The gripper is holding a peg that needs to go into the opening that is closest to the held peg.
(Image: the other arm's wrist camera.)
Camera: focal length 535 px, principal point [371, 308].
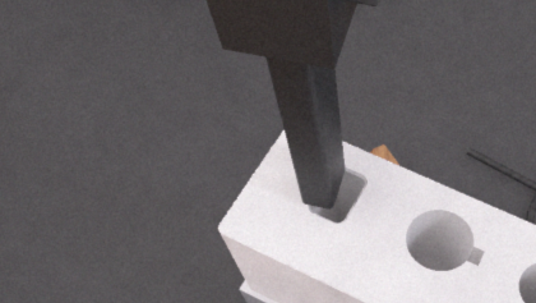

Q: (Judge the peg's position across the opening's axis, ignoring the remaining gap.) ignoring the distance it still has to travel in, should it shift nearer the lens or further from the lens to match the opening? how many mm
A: nearer the lens, 4.3 mm
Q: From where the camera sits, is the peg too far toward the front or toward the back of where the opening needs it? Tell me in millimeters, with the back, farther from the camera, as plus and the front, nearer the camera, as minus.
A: +4.3 mm
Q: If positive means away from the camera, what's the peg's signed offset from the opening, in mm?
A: +4.3 mm
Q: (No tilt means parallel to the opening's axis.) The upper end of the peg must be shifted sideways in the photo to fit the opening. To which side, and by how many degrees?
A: Right, 1.6°
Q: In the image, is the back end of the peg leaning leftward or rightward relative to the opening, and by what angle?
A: Leftward, 1.6°
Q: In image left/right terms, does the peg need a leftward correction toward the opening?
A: No
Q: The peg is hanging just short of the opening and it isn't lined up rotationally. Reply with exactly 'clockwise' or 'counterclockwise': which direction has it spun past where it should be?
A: counterclockwise
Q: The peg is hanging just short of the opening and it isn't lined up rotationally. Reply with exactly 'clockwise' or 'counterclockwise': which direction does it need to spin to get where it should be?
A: clockwise
